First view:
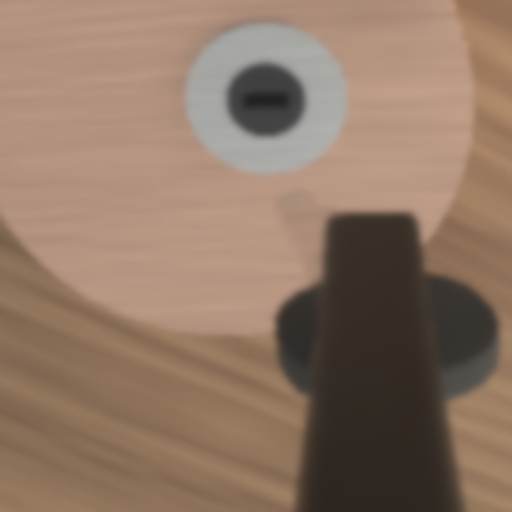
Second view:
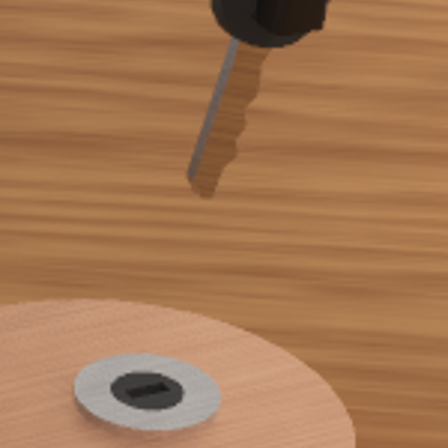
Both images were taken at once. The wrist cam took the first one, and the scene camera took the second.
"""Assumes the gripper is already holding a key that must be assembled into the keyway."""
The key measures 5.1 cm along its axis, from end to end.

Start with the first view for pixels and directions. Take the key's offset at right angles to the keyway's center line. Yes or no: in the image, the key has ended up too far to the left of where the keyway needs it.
No
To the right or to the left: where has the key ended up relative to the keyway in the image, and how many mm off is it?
To the right, 7.2 mm
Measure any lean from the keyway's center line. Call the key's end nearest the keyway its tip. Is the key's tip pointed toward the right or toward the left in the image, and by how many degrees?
Toward the left, 15°
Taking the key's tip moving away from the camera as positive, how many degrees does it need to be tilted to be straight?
-7°
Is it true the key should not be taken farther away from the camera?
No
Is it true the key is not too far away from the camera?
Yes
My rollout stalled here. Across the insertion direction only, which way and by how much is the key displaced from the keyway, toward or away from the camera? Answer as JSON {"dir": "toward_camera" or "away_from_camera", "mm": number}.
{"dir": "toward_camera", "mm": 1.9}
